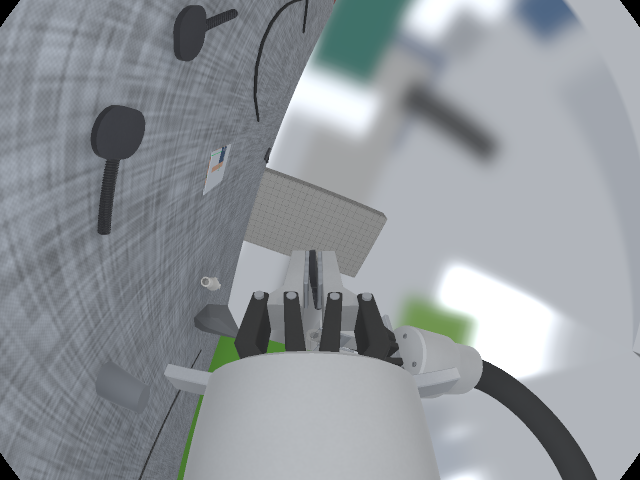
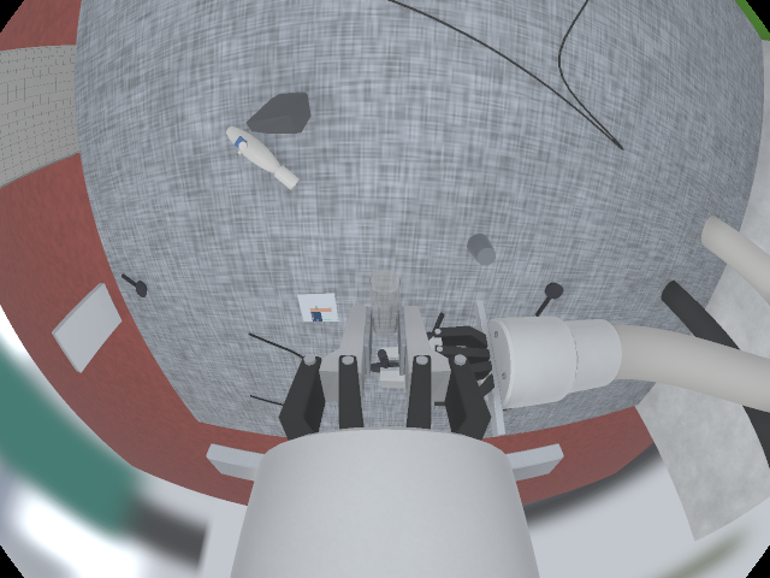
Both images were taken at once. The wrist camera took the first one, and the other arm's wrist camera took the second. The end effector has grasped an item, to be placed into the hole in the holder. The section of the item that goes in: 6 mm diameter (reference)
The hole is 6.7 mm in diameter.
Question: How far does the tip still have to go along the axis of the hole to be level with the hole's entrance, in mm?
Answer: 30.3 mm
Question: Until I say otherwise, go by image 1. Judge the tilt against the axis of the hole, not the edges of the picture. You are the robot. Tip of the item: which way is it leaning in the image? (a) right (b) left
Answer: a
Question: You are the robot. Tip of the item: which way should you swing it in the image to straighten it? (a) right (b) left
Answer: b
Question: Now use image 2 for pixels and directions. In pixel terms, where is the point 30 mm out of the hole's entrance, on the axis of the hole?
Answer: [384, 349]
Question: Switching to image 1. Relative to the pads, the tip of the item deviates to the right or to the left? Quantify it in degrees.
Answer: right, 6°
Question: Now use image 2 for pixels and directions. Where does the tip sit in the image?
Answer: [381, 353]
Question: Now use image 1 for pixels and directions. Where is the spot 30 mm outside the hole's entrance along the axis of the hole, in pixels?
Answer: [314, 309]
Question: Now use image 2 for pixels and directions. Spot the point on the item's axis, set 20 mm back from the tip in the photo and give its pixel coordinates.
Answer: [384, 361]
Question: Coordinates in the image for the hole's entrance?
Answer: [384, 327]
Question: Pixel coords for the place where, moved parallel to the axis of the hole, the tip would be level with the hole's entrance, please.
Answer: [381, 331]
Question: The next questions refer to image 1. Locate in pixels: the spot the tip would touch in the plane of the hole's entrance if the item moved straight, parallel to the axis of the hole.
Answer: [317, 332]
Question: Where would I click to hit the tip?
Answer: [318, 307]
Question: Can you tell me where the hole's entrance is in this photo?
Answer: [314, 334]
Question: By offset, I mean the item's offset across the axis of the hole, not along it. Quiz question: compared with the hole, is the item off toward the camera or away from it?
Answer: Away from it
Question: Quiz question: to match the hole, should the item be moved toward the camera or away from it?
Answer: Toward it
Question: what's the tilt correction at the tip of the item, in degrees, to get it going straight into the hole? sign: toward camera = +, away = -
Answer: +6°
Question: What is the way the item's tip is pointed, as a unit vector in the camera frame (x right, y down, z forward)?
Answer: [0.08, 0.82, 0.57]
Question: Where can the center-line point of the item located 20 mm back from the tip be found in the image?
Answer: [316, 288]
